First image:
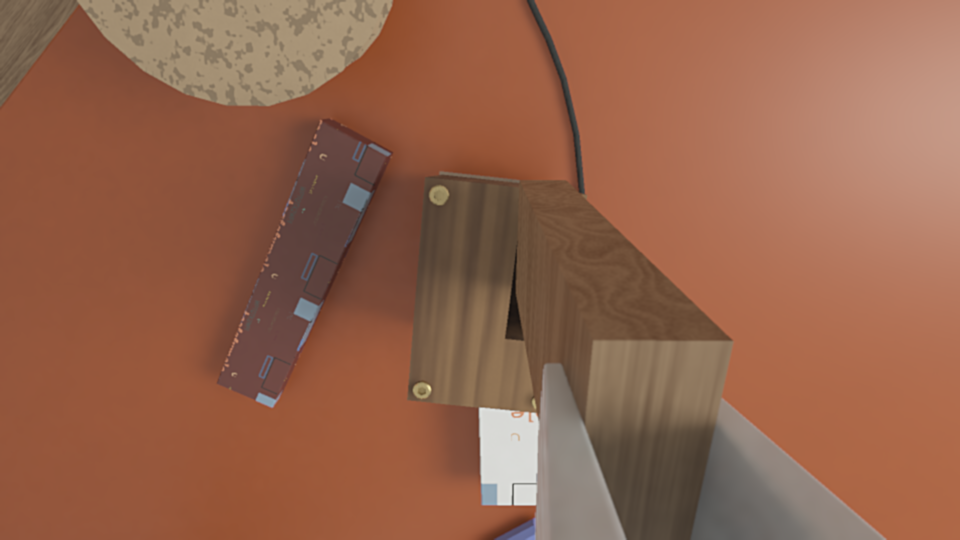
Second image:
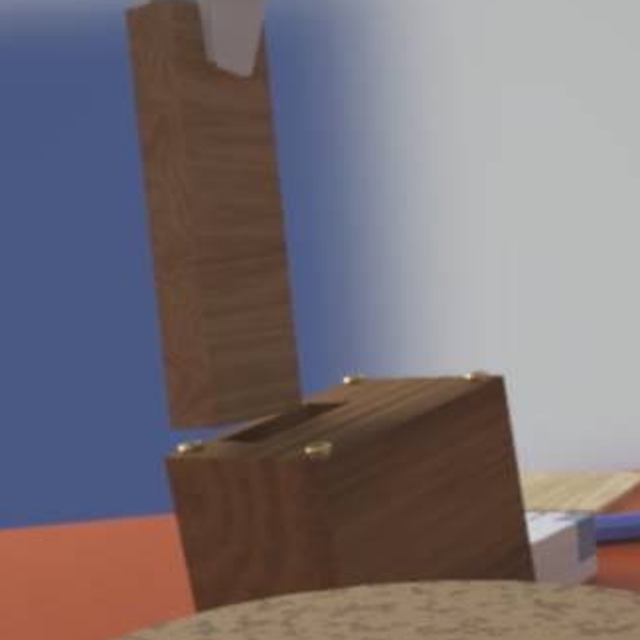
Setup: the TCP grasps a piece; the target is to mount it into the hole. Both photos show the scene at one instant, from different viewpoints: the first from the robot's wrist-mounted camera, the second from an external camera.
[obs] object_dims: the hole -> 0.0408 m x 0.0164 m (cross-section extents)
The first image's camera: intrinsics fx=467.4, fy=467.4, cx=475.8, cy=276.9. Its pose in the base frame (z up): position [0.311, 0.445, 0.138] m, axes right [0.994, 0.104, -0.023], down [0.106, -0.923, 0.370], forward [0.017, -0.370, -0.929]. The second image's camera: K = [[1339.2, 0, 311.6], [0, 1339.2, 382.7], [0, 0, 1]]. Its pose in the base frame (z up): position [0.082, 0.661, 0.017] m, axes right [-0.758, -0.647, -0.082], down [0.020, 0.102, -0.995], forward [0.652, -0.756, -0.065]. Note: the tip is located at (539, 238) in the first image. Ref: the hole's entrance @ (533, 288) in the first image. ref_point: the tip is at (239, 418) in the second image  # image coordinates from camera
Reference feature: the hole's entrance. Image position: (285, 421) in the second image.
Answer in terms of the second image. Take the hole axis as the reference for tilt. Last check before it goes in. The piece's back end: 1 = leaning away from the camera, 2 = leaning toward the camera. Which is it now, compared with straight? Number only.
1
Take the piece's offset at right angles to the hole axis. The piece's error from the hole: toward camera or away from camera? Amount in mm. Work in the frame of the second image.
Toward camera, 15 mm.
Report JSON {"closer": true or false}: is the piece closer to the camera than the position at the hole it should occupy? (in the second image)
{"closer": true}
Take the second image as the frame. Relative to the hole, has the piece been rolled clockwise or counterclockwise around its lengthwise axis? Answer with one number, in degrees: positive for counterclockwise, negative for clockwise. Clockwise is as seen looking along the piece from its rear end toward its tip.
6
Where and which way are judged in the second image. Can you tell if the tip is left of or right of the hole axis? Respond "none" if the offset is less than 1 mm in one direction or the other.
Left
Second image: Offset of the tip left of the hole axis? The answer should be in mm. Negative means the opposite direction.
12
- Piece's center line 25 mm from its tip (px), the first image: (549, 262)
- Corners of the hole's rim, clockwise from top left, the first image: (518, 230), (564, 235), (548, 343), (504, 339)
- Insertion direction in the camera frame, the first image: [0.01, -0.23, 0.97]
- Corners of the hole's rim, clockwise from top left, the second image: (215, 441), (308, 402), (351, 402), (259, 442)
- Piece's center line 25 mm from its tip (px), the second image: (229, 326)
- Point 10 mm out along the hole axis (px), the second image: (278, 387)
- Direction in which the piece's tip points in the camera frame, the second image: [0.10, 0.99, 0.07]
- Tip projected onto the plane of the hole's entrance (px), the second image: (243, 440)
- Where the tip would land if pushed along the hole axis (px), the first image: (537, 235)
